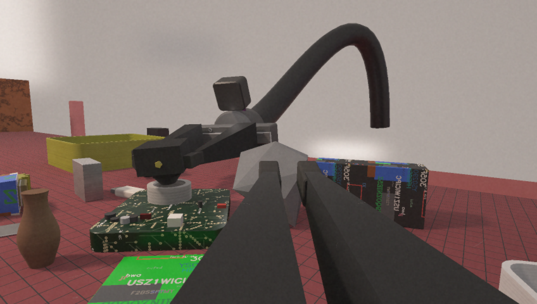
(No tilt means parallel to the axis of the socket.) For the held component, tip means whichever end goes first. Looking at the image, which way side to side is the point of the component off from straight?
Right
